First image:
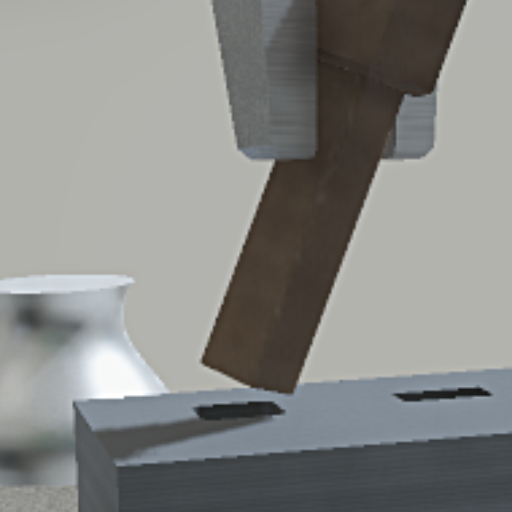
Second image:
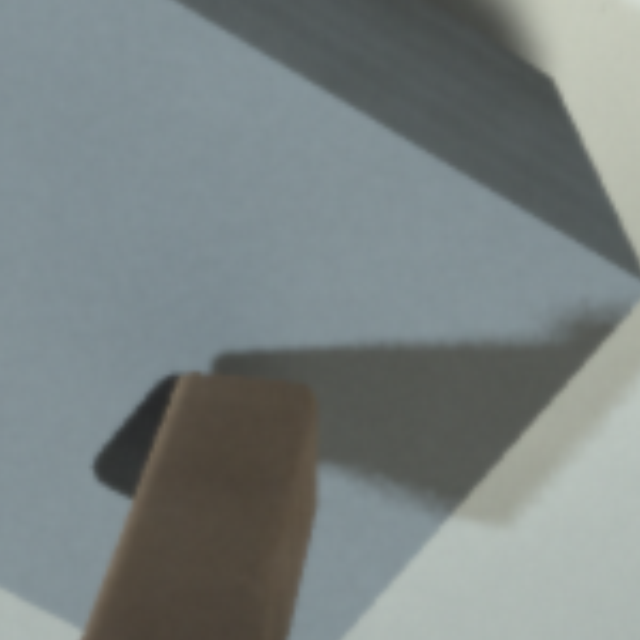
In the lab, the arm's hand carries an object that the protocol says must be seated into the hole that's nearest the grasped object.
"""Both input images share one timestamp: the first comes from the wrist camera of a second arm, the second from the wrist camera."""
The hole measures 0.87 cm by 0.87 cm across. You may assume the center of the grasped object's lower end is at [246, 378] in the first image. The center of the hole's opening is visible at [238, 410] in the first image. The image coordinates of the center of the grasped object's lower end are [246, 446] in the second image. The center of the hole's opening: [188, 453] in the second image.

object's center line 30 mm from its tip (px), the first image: [350, 99]
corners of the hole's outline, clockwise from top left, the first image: [189, 406], [271, 400], [288, 414], [203, 421]
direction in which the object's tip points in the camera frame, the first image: [-0.35, 0.93, 0.05]
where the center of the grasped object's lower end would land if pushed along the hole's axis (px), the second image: [236, 393]
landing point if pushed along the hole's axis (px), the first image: [248, 418]
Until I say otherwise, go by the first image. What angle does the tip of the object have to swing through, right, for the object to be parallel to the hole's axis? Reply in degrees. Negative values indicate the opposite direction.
+22
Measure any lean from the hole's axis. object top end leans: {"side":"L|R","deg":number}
{"side":"R","deg":22}
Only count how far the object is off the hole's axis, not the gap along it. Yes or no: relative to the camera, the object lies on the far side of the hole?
No
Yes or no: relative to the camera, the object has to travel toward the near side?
No
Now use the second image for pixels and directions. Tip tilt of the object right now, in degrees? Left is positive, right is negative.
-14°
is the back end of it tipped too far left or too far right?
left
